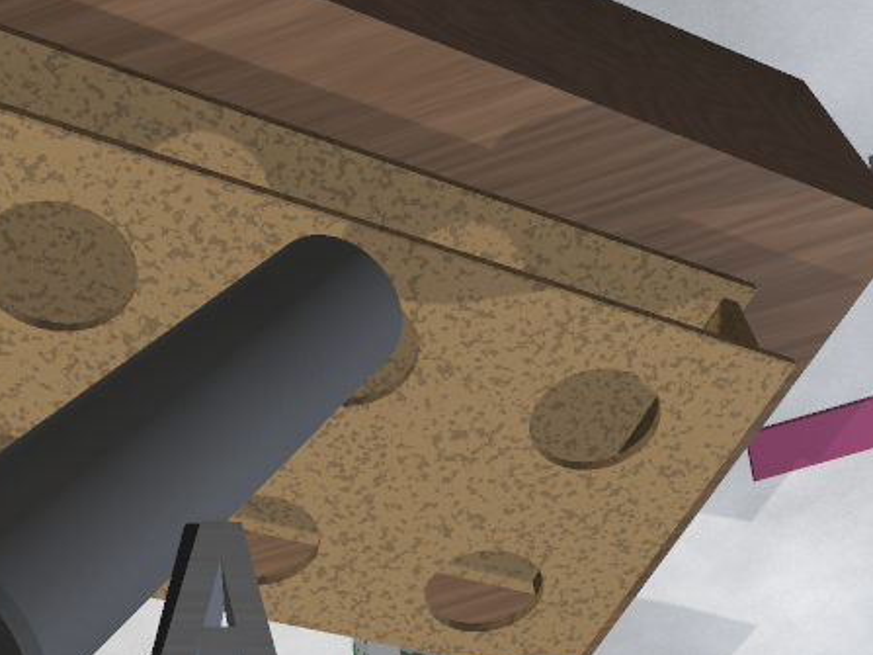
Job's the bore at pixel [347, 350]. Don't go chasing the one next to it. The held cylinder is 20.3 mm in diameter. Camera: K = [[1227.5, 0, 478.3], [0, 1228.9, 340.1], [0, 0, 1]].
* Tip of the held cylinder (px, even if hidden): (337, 302)
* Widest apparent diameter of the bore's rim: 145 px
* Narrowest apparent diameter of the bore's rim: 114 px
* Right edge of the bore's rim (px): (419, 346)
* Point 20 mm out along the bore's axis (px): (352, 438)
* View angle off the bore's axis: 37.6 degrees
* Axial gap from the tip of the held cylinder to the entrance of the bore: 14.7 mm
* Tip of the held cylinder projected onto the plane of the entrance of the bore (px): (334, 243)
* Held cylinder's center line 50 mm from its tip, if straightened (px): (351, 588)
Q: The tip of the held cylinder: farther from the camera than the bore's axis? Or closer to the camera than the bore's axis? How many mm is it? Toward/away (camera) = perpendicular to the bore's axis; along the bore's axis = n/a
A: Closer, 19.6 mm
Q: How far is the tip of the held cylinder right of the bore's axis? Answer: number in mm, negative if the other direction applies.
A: -1.1
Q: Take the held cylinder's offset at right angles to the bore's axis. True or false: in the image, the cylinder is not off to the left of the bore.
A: False
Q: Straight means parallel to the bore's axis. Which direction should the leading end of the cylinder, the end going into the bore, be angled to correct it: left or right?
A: left
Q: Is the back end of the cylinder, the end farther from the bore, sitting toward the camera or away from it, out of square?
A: Toward the camera
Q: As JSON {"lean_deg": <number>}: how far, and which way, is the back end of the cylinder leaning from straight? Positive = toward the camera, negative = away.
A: {"lean_deg": 9.6}
